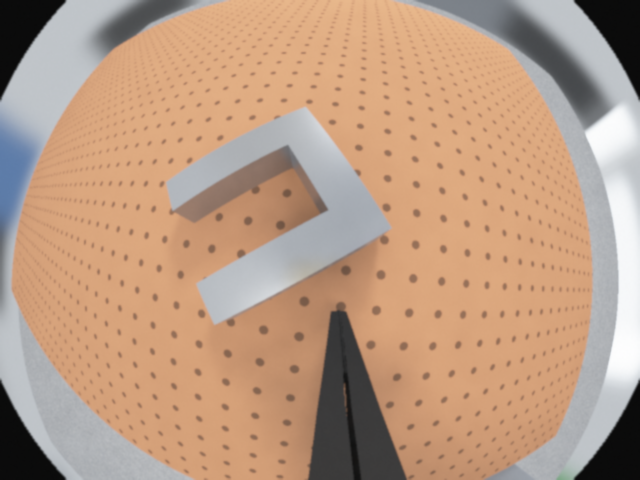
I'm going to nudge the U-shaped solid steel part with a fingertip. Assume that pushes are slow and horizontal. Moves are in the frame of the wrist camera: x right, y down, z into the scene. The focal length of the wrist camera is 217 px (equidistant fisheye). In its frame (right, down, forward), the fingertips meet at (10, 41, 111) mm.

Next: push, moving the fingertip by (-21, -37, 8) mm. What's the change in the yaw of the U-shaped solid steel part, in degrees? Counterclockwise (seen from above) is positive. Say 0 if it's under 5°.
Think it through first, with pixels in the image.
The push goes from (337, 315) to (299, 246).
In the image, it goes mostly up.
The center of mass is at (276, 201).
The push's line passes through the center of mass.
Pushing up, through the center of mass, slides it with almost no turn.
Answer: 0
